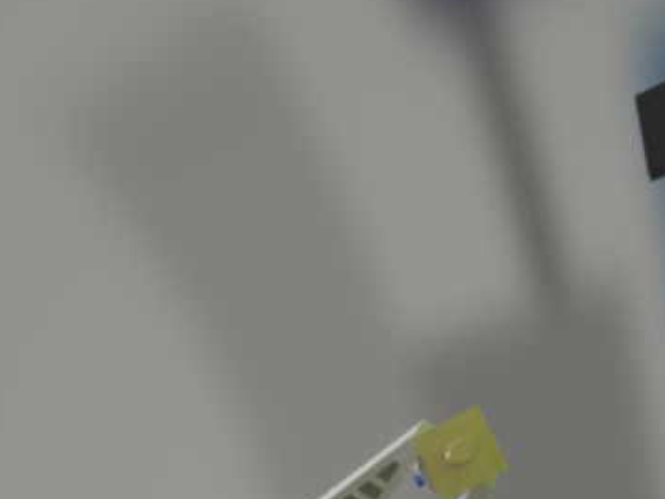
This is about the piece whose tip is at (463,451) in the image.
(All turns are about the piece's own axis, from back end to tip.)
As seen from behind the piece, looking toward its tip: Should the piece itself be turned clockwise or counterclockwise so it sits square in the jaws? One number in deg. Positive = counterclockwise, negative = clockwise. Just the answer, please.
-29

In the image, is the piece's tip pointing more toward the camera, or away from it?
toward
